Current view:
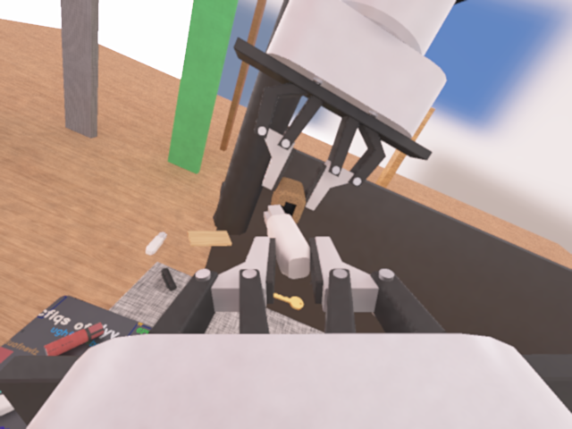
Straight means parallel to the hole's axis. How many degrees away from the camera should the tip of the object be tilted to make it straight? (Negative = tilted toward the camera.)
-2.5°
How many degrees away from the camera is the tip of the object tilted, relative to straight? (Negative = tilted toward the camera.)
2.5°
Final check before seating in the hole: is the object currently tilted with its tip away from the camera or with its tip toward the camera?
It is tilted with its tip 2.5° away from the camera.
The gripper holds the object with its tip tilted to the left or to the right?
The tip is tilted to the left.
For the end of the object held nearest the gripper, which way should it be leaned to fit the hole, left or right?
left
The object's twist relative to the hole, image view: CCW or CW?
CCW
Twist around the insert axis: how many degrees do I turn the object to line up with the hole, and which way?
18.2°, clockwise
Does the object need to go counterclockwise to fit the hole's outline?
No
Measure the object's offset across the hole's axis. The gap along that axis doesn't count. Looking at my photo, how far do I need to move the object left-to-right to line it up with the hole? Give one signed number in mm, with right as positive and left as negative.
+8.0 mm
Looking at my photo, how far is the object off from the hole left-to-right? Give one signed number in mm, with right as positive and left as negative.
-8.0 mm
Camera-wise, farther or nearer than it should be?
Nearer
